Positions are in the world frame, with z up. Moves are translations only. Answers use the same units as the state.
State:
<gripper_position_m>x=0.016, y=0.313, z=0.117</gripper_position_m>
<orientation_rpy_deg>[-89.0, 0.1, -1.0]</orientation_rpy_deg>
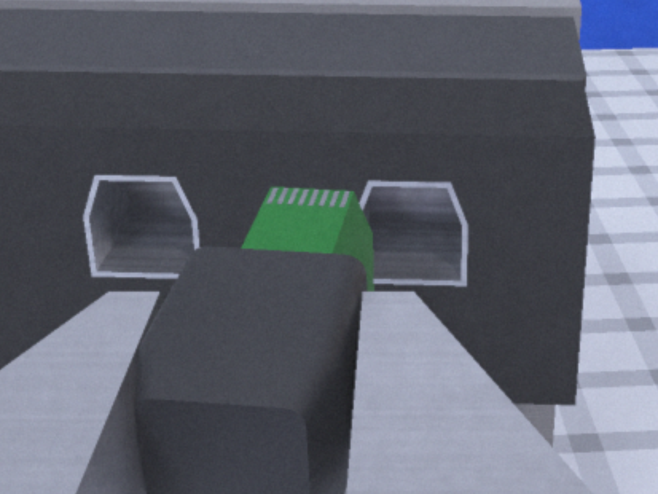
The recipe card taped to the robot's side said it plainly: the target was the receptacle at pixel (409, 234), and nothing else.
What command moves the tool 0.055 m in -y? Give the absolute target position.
x=0.016, y=0.258, z=0.117
